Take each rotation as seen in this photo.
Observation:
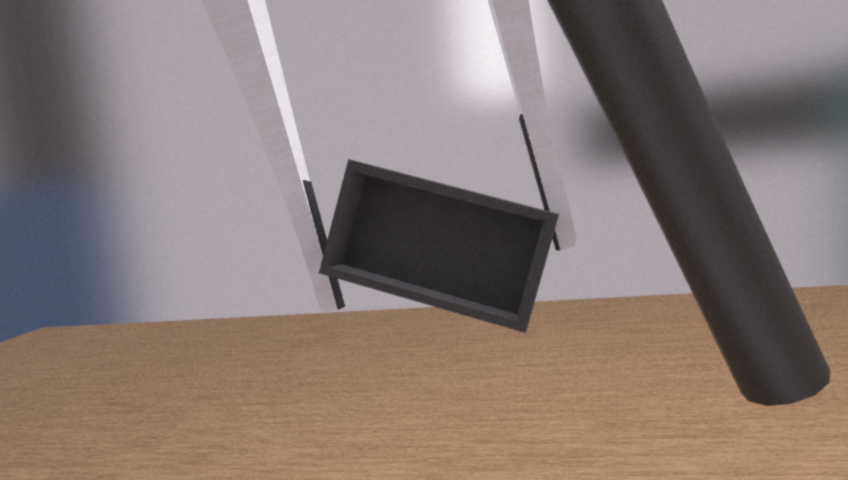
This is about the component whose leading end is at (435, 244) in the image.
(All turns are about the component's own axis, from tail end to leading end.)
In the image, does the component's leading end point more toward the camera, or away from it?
toward

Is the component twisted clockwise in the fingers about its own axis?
yes
